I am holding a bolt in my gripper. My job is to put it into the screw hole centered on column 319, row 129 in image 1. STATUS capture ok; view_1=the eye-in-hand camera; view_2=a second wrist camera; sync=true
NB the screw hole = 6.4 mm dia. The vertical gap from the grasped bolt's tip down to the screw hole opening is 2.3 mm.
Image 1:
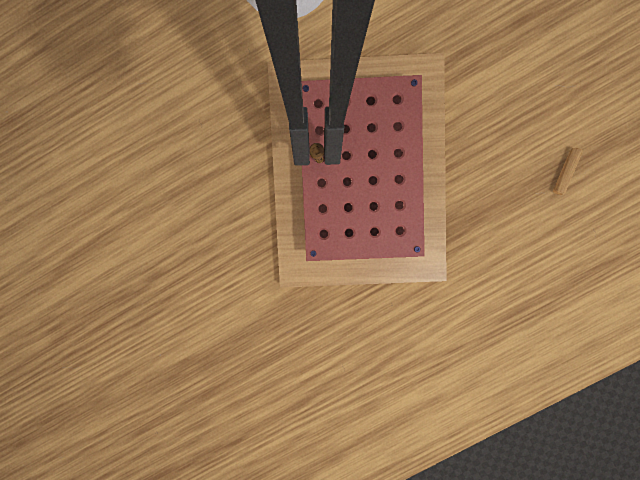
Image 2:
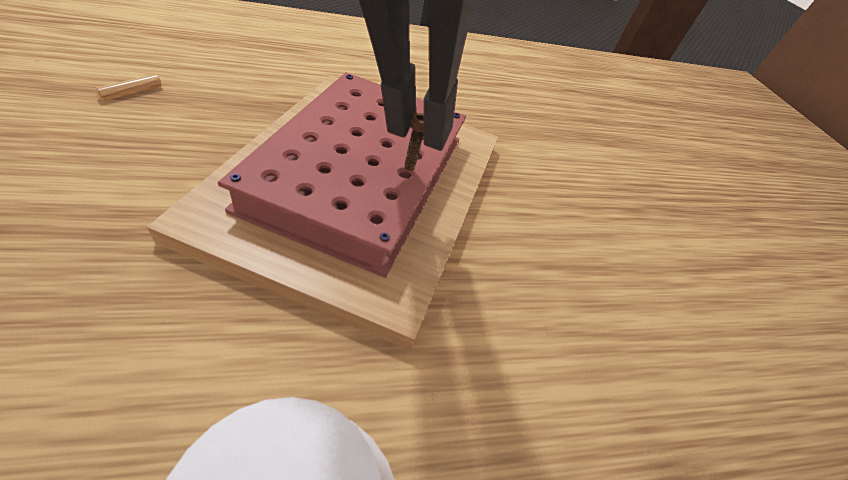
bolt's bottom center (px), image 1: (319, 159)
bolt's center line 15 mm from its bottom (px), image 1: (318, 155)
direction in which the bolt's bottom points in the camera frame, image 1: [0.05, -0.09, 0.99]
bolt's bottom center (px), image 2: (409, 167)
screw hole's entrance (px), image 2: (392, 193)
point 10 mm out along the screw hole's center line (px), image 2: (394, 178)
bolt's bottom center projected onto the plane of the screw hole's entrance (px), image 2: (408, 170)
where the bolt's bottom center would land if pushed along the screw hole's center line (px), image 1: (319, 159)
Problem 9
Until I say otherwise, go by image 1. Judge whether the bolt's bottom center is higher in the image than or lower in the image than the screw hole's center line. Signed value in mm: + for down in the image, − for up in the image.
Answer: 20.5
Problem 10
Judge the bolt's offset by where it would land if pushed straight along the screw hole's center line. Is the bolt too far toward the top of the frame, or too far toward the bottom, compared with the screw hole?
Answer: Too far toward the bottom
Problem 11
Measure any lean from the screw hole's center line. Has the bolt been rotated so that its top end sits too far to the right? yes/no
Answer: no
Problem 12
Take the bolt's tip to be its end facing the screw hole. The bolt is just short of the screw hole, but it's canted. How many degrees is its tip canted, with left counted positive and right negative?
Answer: -2°
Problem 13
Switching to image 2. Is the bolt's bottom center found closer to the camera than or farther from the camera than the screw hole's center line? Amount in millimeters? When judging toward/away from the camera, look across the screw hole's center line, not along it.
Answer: 19.6 mm farther
